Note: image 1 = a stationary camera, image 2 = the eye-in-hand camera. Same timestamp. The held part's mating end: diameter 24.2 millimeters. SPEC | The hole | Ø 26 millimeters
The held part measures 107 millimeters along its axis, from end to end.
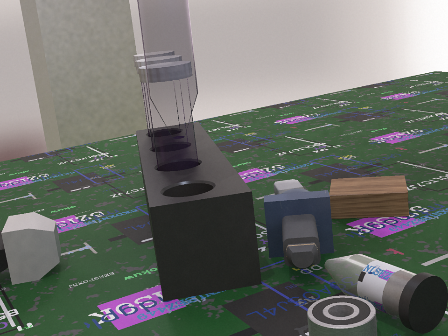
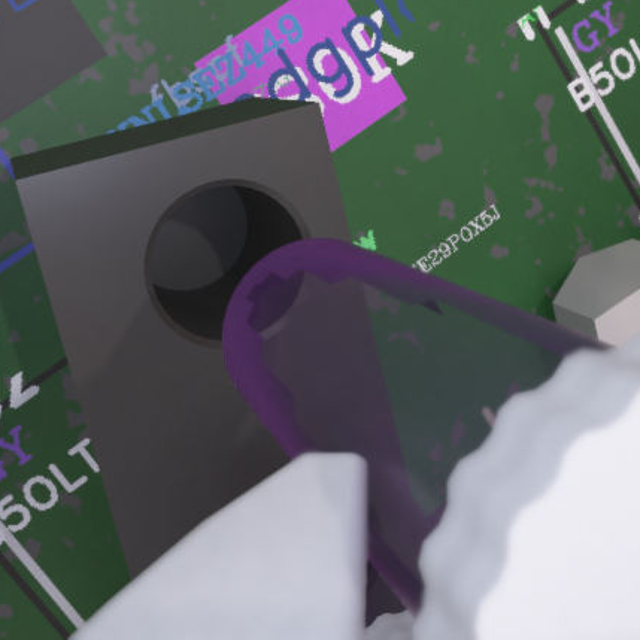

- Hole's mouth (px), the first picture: (187, 188)
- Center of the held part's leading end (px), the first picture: (178, 137)
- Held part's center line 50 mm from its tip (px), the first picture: (167, 37)
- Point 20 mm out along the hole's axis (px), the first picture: (182, 150)
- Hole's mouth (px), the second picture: (231, 264)
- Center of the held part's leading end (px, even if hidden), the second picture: (279, 305)
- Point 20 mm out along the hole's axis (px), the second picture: (258, 286)
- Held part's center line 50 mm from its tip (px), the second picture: (391, 388)
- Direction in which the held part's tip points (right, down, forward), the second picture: [-0.32, -0.07, 0.95]
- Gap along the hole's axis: 27 mm
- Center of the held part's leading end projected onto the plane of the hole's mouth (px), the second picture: (240, 274)
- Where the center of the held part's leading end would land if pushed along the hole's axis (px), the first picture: (185, 187)

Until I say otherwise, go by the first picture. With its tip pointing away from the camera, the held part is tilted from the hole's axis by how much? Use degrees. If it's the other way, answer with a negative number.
2

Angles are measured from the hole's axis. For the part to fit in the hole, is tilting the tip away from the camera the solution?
No

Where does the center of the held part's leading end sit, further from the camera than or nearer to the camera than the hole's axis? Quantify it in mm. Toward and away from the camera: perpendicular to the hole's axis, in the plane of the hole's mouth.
Further, 2 mm

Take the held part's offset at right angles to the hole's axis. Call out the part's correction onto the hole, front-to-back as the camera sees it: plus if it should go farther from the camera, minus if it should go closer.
-2 mm

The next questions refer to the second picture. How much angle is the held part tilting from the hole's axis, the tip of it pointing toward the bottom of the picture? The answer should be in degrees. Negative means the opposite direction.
2

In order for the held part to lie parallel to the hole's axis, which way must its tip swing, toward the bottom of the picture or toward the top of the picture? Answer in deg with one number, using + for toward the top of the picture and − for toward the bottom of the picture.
2
